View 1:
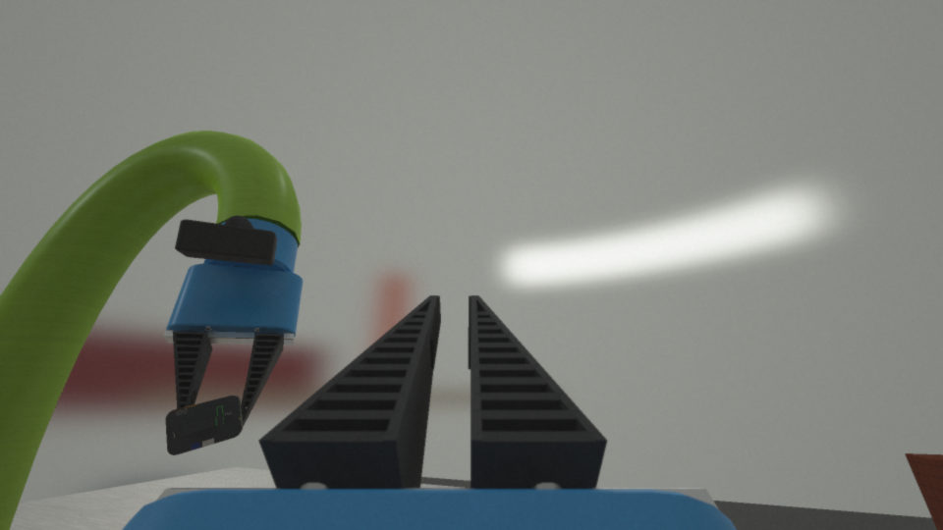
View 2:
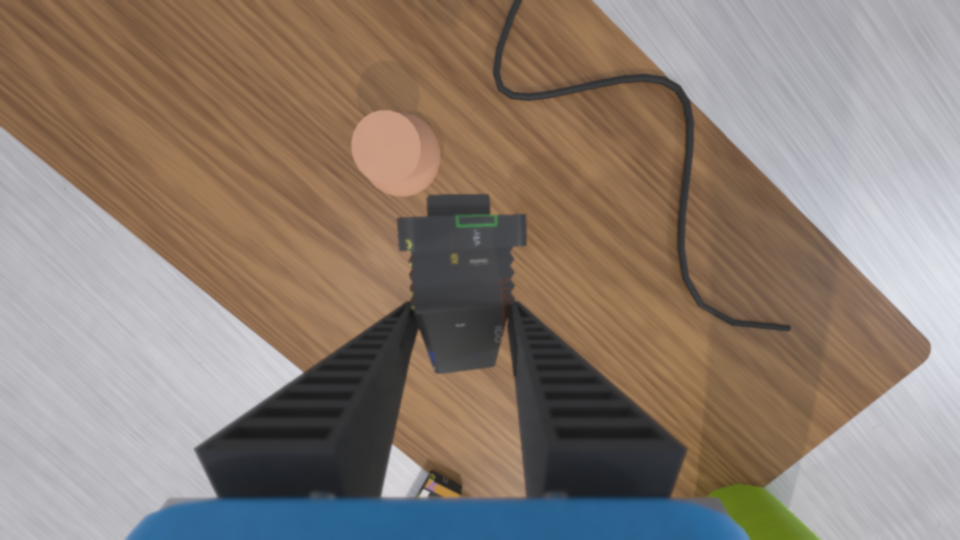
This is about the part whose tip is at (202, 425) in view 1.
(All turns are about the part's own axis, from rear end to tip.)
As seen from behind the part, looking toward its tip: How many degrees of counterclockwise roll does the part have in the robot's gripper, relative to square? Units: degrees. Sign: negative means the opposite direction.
-14
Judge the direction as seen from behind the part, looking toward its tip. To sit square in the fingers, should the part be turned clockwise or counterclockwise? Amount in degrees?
Counterclockwise, 14°
